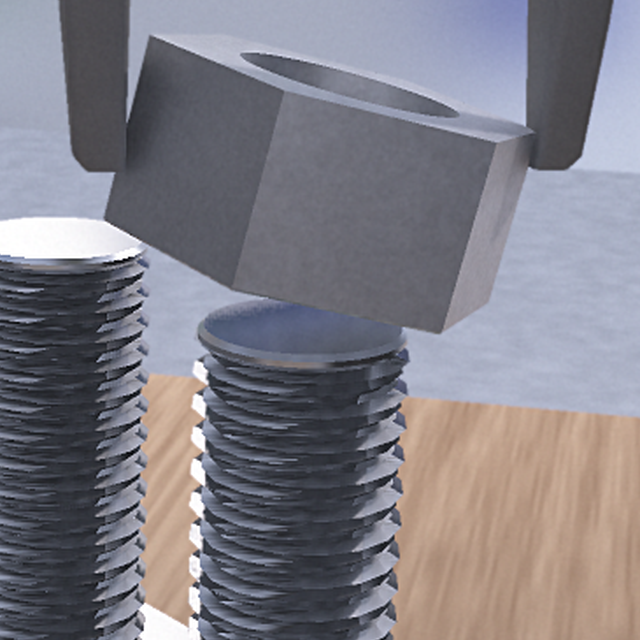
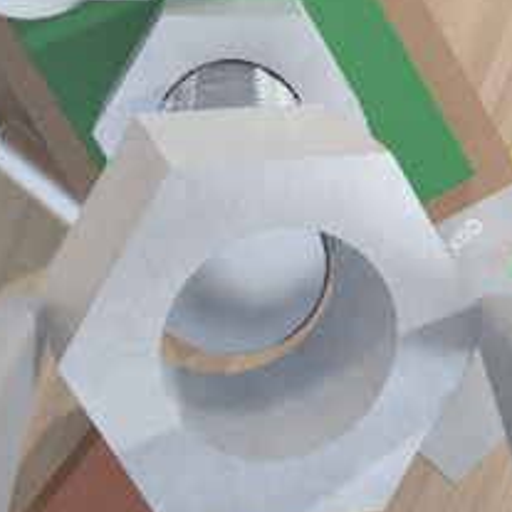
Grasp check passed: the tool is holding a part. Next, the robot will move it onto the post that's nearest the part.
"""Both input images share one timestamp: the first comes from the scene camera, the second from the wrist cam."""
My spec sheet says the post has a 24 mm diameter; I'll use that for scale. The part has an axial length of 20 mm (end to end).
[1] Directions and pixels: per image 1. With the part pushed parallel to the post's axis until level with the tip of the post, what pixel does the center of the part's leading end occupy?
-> (299, 320)
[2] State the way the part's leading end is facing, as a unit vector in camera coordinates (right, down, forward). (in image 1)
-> [-0.27, 0.95, 0.19]
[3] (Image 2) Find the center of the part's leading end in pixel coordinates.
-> (232, 271)
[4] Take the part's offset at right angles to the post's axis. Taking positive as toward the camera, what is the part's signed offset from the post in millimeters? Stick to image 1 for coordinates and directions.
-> -1.7 mm
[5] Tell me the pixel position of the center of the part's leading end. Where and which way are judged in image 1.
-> (301, 264)
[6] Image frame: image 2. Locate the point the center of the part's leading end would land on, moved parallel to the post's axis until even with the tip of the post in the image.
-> (232, 251)
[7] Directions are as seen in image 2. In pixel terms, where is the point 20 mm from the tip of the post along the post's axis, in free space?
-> (234, 336)
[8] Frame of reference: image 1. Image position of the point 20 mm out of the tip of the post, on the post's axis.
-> (309, 144)
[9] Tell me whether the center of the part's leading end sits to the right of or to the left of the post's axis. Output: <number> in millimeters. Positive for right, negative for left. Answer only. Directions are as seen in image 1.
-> -0.5
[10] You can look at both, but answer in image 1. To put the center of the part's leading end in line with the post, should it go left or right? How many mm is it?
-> Right, 0.5 mm
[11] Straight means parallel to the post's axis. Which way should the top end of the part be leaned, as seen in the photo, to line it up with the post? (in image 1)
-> Left
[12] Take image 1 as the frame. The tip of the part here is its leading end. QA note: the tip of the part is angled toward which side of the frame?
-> Left
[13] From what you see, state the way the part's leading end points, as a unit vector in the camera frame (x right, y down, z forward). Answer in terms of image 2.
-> [-0.23, -0.16, 0.96]
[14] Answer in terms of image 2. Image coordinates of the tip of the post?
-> (233, 266)
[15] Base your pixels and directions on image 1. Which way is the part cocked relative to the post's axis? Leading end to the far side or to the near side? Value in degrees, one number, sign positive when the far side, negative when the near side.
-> -3
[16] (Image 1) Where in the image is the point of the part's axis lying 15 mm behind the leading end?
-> (337, 132)
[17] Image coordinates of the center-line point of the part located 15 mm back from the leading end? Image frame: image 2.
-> (266, 324)
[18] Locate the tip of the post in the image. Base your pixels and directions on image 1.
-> (303, 324)
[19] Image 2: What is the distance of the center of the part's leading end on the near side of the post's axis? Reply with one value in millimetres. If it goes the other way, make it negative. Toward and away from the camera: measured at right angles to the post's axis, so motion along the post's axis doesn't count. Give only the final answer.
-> +1.8
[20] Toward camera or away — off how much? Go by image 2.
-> 1.8 mm toward the camera.
